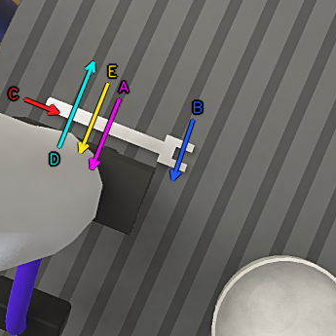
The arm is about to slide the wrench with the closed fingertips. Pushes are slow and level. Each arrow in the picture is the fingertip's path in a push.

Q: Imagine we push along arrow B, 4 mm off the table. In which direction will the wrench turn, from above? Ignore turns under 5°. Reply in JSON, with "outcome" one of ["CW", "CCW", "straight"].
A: {"outcome": "CW"}
